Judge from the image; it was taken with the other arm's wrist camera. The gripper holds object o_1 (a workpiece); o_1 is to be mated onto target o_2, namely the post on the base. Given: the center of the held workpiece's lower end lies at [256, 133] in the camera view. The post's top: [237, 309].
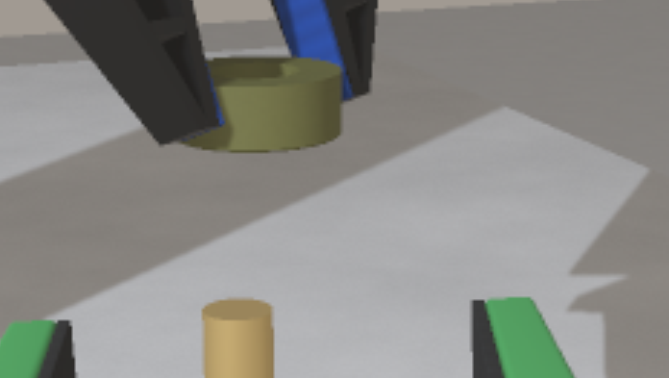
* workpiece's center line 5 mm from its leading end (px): [255, 90]
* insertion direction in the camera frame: [0.01, 0.98, 0.21]
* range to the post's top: 20.8 cm
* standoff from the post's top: 21.6 mm
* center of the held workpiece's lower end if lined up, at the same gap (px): [233, 129]
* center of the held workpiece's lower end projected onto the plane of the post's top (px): [260, 316]
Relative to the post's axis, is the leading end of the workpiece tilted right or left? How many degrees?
0°
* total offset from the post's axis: 3.8 mm
